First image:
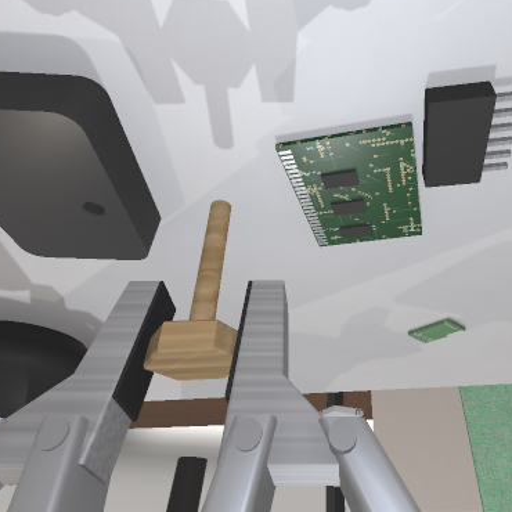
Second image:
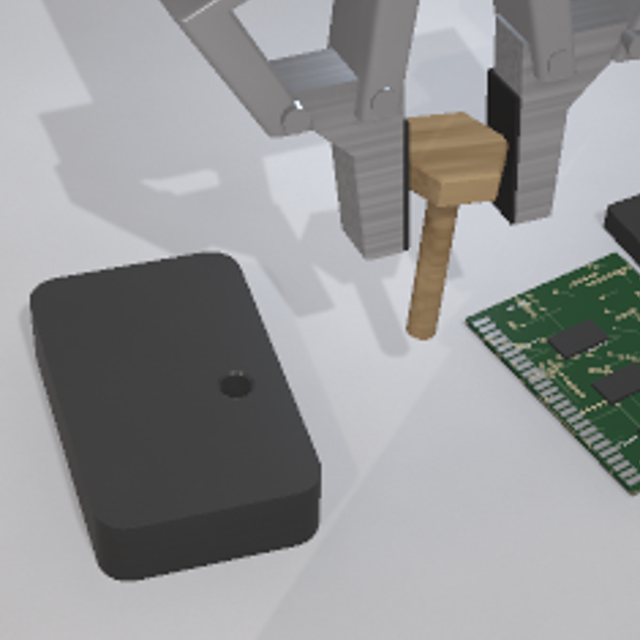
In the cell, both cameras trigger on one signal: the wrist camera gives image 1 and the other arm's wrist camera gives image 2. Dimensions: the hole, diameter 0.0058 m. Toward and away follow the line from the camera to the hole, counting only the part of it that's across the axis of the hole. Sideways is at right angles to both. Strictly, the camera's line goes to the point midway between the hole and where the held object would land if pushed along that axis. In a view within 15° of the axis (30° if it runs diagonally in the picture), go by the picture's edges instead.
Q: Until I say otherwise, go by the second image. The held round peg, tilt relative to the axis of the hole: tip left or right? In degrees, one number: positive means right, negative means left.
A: -3
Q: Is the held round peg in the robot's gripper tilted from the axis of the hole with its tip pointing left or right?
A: left
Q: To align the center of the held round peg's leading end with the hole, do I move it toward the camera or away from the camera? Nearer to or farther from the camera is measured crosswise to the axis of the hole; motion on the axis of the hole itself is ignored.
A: toward
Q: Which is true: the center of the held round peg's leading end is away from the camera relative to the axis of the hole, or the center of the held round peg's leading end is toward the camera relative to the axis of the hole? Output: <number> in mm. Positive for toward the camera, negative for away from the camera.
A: -16.2
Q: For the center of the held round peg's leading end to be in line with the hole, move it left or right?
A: left
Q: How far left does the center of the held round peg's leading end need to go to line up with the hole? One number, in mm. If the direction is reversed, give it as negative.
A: 33.3
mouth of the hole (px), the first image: [93, 209]
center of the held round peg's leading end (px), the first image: [221, 206]
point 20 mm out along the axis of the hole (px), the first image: [59, 273]
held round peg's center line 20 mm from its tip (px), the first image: [210, 270]
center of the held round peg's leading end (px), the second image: [421, 329]
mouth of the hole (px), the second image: [235, 384]
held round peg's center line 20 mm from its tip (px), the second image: [435, 246]
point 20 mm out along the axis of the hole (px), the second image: [235, 303]
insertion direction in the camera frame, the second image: [-0.06, 0.64, 0.77]
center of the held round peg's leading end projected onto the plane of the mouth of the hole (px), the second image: [421, 331]
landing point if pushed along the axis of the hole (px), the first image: [221, 205]
